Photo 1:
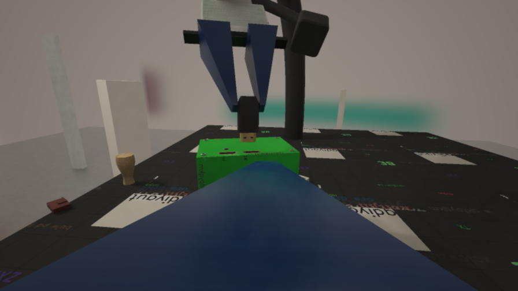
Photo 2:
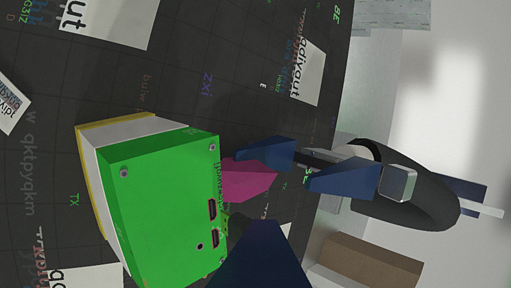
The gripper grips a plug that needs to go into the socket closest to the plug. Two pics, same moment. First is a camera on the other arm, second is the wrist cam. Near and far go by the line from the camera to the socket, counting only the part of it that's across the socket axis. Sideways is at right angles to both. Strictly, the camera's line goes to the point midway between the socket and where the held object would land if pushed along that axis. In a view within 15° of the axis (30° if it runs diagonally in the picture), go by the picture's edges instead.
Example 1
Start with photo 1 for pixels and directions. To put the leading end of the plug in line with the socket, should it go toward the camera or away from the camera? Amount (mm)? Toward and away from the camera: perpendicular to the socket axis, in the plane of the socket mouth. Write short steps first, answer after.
Photo 1: leading end at [248, 141], socket at [251, 152]
Photo 2: leading end at [223, 220], socket at [212, 209]
Let g be the gap along the axis, d the offset away from photo 1's camera, and s the offset to the right in photo 1
s ≈ -3.2 mm
In photo 1 it looks 9.1 mm out along the axis: 0.95 g + 0.3 d = 9.1
In photo 2 it looks 8.5 mm out along the axis: 0.71 g - 0.56 d - 0.42 s = 8.5
Solving: g = 9.7 mm, d = -0.5 mm
Answer: 0.5 mm away
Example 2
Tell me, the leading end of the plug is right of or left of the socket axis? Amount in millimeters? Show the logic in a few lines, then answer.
Leading end at [248, 141], socket at [251, 152]
Gap along the axis ≈ 9.7 mm
Pushed straight in, it lands at [248, 152]
Its miss has a component of 3.5 px left
Scale that way ≈ 1.11 px/mm
Offset = 3.5 / 1.11 = 3.2 mm
Answer: 3.2 mm left
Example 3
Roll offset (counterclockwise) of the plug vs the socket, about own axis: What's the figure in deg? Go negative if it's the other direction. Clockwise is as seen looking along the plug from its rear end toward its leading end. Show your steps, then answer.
Across its leading end, its midline runs from [240, 141] to [255, 141]
Matched to the socket, that would run from [240, 142] to [255, 141]
So it's rolled about 2° clockwise
Answer: -2
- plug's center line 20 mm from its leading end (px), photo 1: [248, 119]
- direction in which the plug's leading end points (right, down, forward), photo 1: [-0.02, 0.96, 0.27]
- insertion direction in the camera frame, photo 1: [-0.02, 0.96, 0.27]
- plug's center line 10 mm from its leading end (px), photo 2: [235, 227]
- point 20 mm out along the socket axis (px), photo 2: [235, 223]
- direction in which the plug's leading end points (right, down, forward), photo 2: [-0.72, -0.20, 0.66]
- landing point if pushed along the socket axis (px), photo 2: [213, 213]
